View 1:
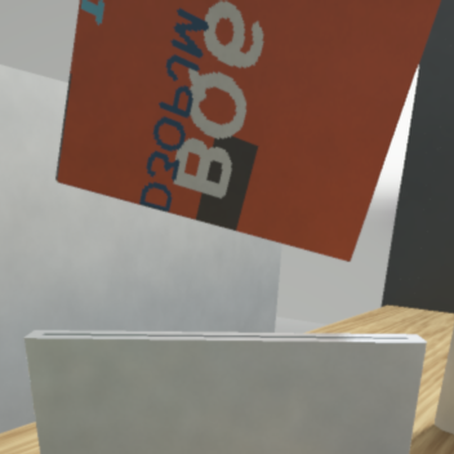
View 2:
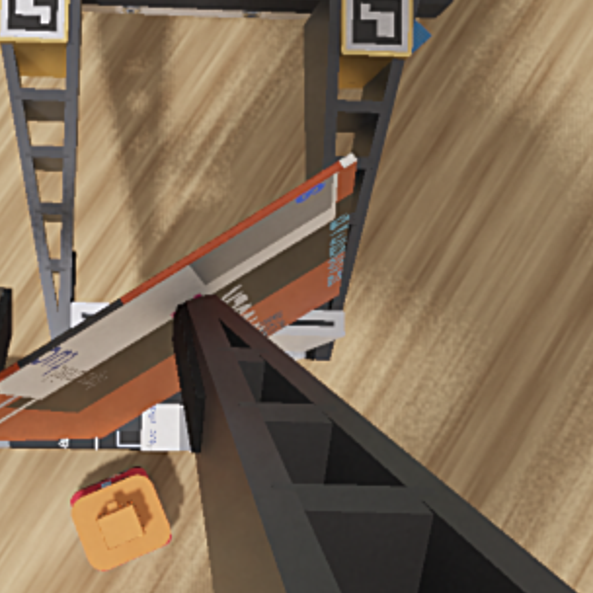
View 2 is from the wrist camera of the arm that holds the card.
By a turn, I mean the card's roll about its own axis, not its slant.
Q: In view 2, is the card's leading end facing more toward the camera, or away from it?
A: Away
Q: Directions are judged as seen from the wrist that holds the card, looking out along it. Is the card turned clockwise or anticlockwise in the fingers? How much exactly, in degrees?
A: 32 degrees anticlockwise
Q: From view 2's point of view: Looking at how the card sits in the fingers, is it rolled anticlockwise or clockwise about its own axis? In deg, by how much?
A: 32 degrees anticlockwise
